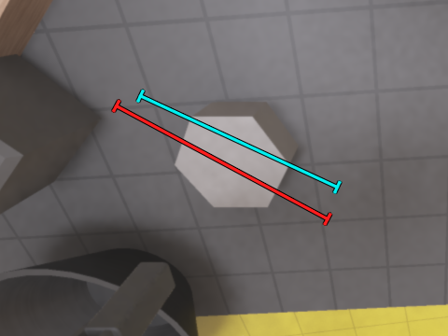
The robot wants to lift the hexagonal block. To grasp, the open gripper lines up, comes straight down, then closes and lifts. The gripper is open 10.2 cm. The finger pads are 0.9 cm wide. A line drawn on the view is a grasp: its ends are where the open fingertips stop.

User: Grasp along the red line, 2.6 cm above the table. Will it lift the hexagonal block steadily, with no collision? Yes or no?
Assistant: No
